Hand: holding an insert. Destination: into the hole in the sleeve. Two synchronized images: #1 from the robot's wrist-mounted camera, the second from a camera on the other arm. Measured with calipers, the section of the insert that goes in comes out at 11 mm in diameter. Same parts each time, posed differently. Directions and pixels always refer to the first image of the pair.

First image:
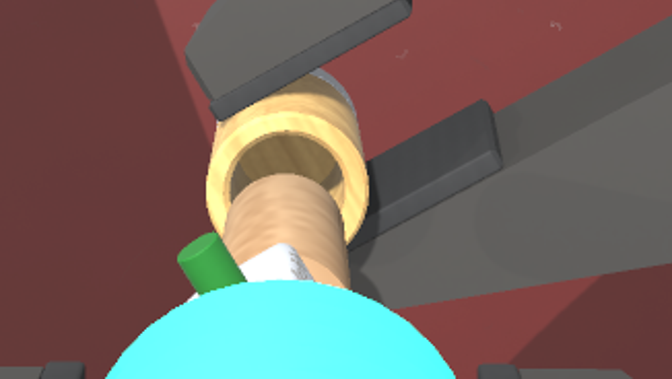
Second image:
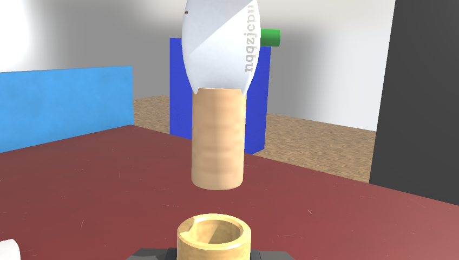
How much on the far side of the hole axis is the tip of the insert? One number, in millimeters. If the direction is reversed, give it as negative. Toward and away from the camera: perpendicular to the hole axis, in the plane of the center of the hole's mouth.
-0.1

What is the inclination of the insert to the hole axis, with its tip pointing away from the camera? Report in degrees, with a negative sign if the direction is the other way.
0
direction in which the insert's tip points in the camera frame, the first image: [-0.02, -0.11, 0.99]

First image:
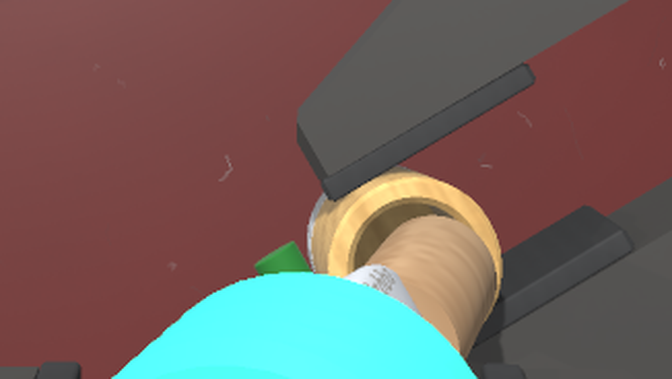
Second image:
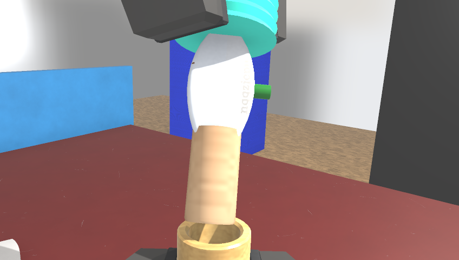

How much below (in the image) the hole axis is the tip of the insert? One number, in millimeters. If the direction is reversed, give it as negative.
+0.3

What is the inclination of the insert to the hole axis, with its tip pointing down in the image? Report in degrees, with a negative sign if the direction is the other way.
-9
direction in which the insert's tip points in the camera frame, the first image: [0.27, -0.02, 0.96]
